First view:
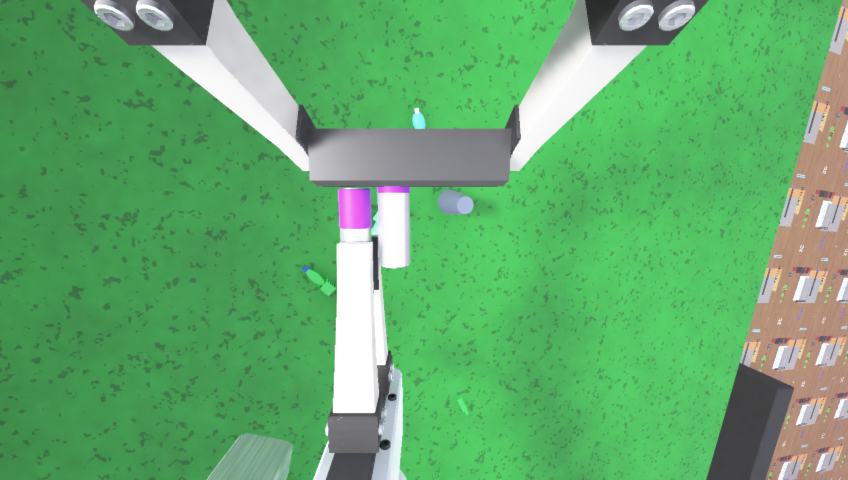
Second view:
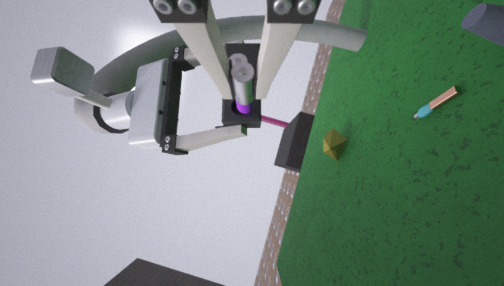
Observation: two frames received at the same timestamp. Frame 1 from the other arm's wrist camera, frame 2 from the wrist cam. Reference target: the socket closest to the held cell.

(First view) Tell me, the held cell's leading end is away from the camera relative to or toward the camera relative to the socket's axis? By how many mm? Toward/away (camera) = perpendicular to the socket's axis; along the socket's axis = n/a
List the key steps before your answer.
The first view: leading end at [354, 188], socket at [351, 186]
The second view: leading end at [245, 105], socket at [240, 106]
Let g be the gap along the axis, d the offset away from the first view's camera, and s the offset to the right in the first view
s ≈ 1.2 mm
In the first view it looks 0.8 mm out along the axis: 1.0 g + 0.01 d = 0.8
In the second view it looks 4.3 mm across the axis (right is positive): 0.94 d + 0.35 s = 4.3
Solving: g = 0.8 mm, d = 4.1 mm
=> Away, 4.1 mm
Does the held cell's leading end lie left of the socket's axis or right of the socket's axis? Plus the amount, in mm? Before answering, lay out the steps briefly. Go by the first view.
Leading end at [354, 188], socket at [351, 186]
Gap along the axis ≈ 0.8 mm
Pushed straight in, it lands at [354, 186]
Its miss has a component of 2.7 px right
Scale that way ≈ 2.29 px/mm
Offset = 2.7 / 2.29 = 1.2 mm
=> Right, 1.2 mm
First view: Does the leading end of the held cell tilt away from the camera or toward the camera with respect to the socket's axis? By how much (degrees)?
0°
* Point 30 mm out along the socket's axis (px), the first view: [354, 253]
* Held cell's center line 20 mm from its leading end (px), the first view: [355, 232]
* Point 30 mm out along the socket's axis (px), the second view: [237, 89]
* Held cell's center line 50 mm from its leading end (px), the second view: [242, 71]
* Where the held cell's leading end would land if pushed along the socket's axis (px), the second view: [245, 106]
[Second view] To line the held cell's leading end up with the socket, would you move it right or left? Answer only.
Left
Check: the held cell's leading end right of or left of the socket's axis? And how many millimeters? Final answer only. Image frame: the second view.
Right, 4.4 mm
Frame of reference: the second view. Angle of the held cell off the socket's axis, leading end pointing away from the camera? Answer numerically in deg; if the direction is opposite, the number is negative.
0
